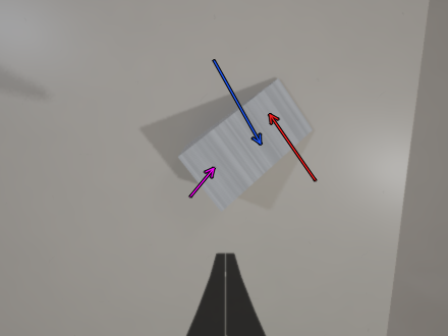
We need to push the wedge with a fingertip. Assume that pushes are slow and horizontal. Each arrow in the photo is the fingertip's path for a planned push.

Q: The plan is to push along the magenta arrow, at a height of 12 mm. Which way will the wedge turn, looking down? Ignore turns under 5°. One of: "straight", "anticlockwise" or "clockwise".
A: straight
